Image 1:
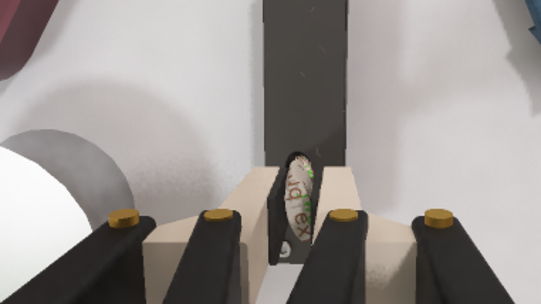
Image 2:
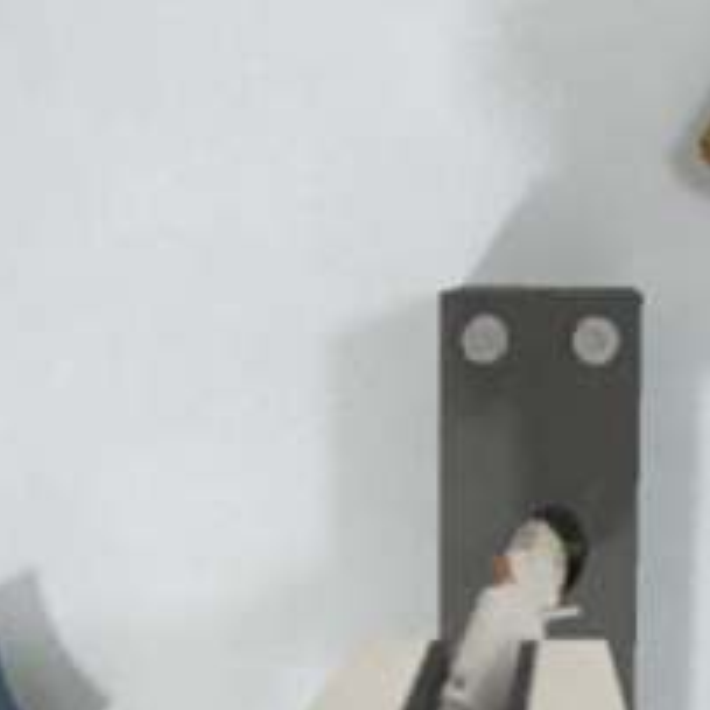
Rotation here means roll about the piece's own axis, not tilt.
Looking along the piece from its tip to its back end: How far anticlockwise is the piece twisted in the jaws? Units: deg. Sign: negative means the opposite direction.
-12
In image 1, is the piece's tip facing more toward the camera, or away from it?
away
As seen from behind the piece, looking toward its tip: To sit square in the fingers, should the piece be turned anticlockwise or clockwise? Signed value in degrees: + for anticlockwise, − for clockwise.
-12
